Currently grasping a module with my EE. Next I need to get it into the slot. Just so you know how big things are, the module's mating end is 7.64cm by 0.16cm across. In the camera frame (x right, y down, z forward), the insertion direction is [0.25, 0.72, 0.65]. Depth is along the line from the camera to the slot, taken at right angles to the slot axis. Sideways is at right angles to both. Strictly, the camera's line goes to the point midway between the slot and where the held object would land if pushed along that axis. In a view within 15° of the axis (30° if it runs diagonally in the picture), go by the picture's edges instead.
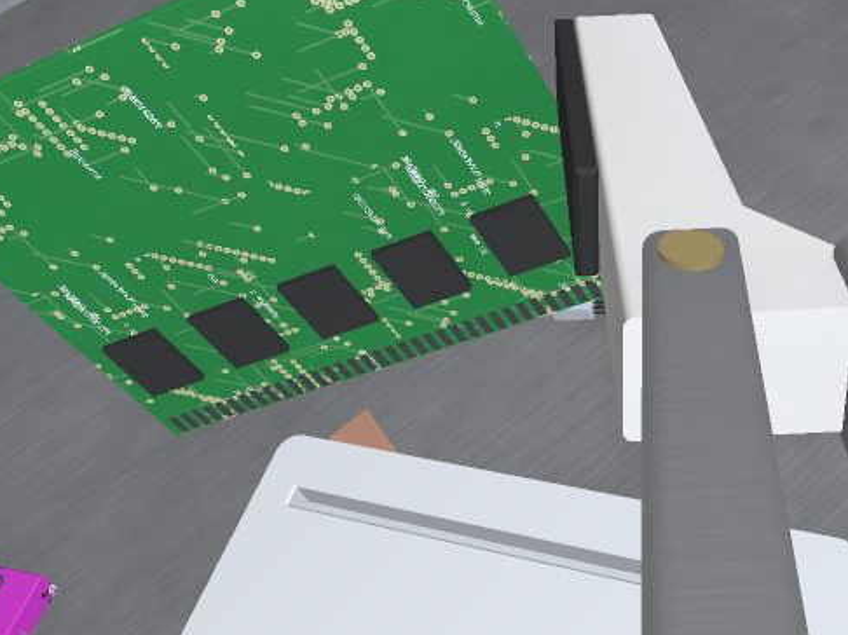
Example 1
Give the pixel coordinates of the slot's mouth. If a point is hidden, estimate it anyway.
[488, 537]
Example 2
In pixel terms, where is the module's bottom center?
[403, 358]
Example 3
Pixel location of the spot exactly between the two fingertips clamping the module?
[222, 76]
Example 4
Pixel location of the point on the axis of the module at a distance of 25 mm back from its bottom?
[304, 245]
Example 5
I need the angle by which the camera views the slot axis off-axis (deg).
31
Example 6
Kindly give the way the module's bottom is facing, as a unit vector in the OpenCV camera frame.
[0.43, 0.71, 0.57]
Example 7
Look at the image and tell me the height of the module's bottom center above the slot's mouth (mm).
46.6
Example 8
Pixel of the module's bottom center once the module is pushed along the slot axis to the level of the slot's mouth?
[495, 517]
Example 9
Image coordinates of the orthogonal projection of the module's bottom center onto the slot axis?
[393, 380]
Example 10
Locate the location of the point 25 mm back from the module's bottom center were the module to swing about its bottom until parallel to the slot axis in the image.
[336, 244]
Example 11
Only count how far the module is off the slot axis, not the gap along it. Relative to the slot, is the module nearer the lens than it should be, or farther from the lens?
Farther
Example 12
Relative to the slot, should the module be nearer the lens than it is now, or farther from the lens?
Nearer
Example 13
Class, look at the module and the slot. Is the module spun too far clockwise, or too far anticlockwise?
anticlockwise
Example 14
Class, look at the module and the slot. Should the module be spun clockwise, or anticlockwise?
clockwise
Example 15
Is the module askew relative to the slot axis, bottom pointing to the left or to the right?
Right
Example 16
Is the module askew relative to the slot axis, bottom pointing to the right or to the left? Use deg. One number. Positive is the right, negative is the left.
8
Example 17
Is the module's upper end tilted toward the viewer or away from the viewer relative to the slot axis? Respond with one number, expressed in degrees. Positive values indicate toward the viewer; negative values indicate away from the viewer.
-8
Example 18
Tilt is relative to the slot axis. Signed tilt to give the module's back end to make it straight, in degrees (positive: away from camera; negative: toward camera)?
-8°
